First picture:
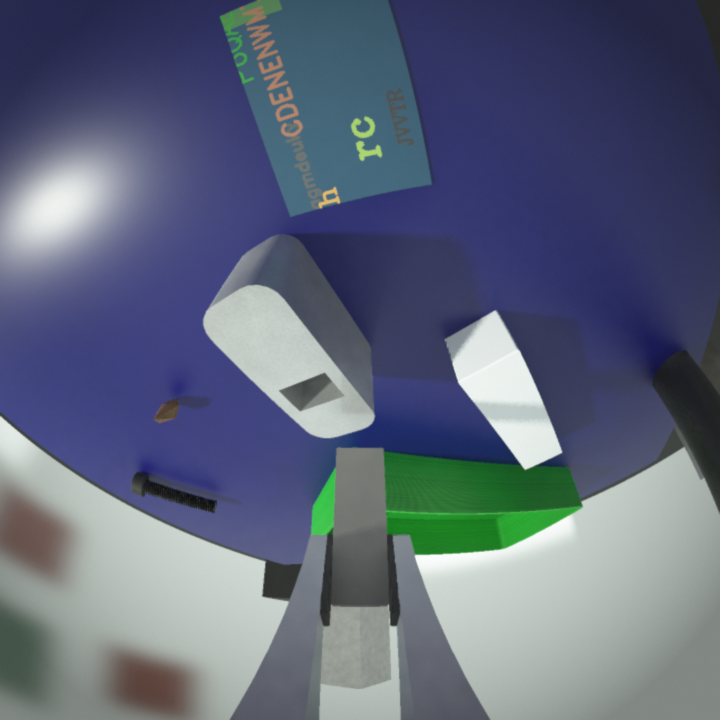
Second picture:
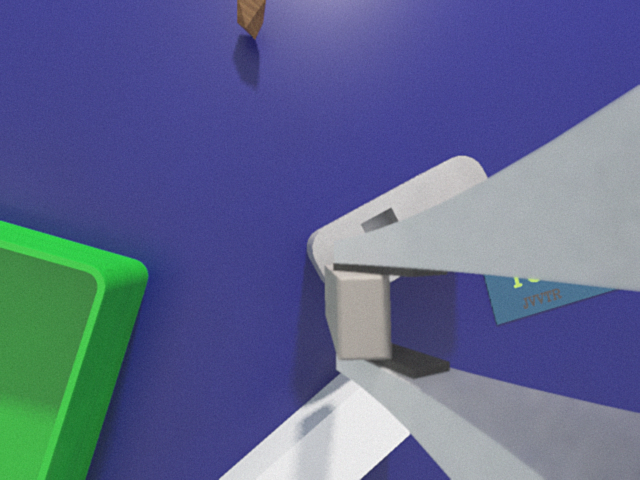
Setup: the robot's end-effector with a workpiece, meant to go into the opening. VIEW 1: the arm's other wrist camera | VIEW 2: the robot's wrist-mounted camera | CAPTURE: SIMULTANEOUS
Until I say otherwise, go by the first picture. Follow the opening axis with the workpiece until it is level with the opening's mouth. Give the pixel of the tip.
[359, 426]
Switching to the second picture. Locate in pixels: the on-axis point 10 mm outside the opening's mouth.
[395, 238]
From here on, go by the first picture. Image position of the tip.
[360, 453]
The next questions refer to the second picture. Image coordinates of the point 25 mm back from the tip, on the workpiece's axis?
[347, 298]
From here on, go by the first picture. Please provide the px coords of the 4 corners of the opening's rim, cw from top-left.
[278, 390], [324, 372], [344, 396], [299, 411]
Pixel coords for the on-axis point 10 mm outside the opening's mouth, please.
[308, 414]
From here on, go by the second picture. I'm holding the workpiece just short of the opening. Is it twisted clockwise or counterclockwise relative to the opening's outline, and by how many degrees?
Clockwise, 27.4 degrees.
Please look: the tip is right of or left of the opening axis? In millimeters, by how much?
21 mm left
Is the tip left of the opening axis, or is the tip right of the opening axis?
Left
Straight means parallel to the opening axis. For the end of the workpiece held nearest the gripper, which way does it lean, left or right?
left
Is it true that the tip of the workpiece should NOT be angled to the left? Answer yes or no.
no
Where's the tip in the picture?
[340, 289]
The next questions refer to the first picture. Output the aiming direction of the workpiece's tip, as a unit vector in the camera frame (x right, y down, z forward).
[0.00, -0.72, 0.69]
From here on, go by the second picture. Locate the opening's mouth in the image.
[388, 238]
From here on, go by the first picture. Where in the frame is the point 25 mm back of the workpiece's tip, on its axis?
[360, 513]
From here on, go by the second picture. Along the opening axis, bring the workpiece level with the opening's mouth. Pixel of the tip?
[335, 285]
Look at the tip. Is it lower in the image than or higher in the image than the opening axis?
Lower
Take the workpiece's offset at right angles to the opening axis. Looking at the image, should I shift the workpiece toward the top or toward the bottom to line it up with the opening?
Shift it toward the top of the image.
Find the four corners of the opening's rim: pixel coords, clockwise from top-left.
[360, 224], [391, 207], [415, 252], [385, 270]
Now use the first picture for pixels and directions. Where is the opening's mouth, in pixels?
[311, 393]
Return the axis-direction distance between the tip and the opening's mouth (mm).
13
